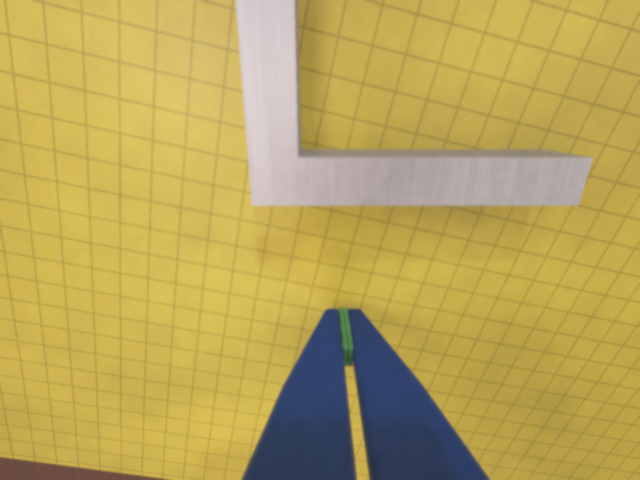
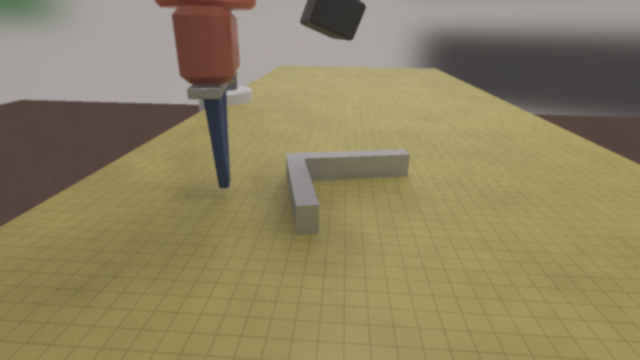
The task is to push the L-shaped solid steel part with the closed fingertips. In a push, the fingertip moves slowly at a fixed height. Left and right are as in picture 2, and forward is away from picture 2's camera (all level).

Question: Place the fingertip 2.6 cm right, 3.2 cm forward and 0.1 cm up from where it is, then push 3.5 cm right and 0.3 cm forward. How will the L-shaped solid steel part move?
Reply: It slides, and turns clockwise by about 10° (seen from above).
